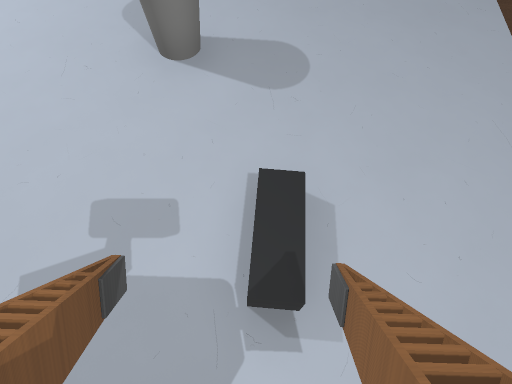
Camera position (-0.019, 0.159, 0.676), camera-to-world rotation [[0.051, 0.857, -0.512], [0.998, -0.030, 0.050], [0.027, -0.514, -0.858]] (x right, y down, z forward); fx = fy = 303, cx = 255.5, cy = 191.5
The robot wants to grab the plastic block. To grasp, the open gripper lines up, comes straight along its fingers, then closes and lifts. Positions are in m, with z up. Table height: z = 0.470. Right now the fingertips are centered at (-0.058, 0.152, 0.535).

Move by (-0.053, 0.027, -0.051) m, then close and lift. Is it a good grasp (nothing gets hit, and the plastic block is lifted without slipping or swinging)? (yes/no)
yes
